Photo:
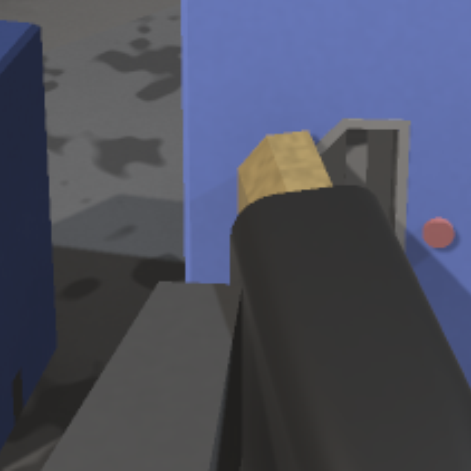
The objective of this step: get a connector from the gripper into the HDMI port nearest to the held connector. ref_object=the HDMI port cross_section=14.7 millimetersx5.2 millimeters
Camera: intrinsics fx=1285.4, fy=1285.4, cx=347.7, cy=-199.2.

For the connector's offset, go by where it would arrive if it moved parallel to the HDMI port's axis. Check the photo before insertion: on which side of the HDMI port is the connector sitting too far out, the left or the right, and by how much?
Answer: The left, 5.3 mm
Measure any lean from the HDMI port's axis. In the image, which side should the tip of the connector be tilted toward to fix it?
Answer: Right
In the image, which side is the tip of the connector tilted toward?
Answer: Left
